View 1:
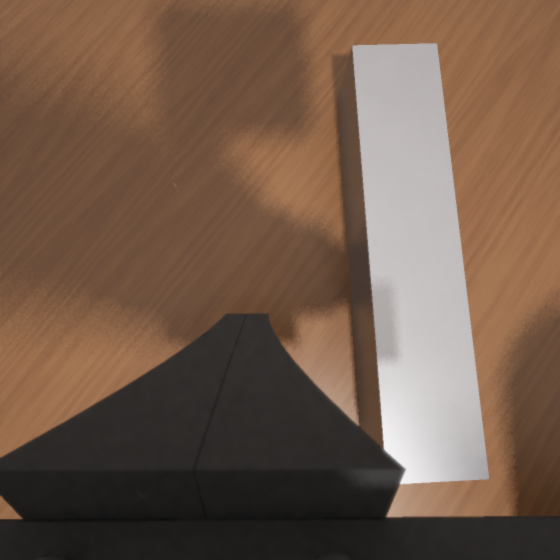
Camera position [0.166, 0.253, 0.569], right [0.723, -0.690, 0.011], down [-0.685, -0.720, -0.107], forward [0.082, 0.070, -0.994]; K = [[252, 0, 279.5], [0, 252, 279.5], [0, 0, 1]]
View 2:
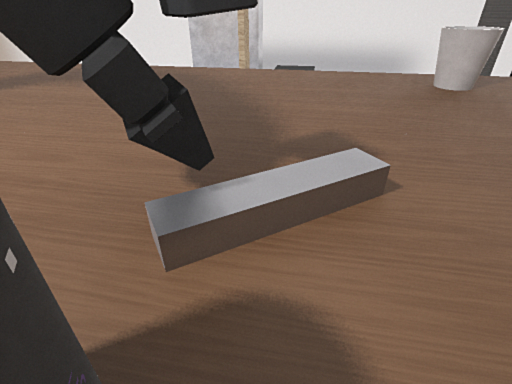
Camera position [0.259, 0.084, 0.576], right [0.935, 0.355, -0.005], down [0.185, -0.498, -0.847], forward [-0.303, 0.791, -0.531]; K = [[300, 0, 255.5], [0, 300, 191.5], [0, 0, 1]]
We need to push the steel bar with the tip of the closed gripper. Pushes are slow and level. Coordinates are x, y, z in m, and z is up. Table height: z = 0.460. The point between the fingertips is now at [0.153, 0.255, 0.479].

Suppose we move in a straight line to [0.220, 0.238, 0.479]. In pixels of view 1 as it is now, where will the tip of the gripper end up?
[413, 236]

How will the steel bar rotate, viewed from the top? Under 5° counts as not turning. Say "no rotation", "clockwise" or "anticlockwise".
no rotation
